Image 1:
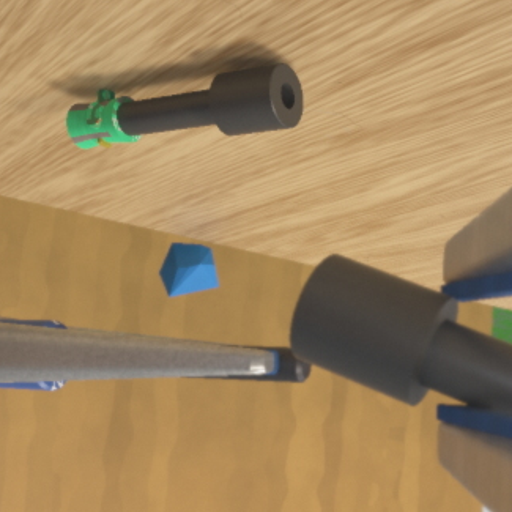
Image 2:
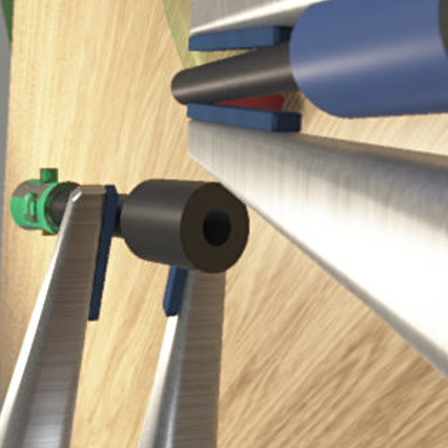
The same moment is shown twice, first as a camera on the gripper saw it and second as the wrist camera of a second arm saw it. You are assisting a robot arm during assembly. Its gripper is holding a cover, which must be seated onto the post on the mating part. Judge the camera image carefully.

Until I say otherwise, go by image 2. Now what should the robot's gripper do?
Swing the cover's rear end 19.3° away from the viewer, pivoting on its leading end. Shift the cover 2.33 cm toward the top of the picture and 1.03 cm toward the viewer. Then guide it straight on.
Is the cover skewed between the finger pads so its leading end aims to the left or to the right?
right
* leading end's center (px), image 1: (316, 305)
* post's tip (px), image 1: (306, 365)
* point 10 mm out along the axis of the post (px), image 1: (362, 367)
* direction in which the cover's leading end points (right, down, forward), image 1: [-0.88, -0.36, 0.30]
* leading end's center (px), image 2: (216, 227)
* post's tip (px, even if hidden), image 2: (186, 87)
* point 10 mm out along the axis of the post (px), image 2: (168, 91)
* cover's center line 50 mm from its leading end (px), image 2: (72, 209)
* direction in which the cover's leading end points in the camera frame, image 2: [0.55, -0.08, -0.83]
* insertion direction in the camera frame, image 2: [0.25, -0.09, -0.97]
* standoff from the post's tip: 1.06 cm
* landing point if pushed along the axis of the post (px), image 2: (240, 233)
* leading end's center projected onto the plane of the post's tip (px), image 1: (249, 304)
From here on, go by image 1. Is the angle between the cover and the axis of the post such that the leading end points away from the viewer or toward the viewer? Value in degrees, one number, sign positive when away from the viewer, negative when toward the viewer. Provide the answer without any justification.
0.4
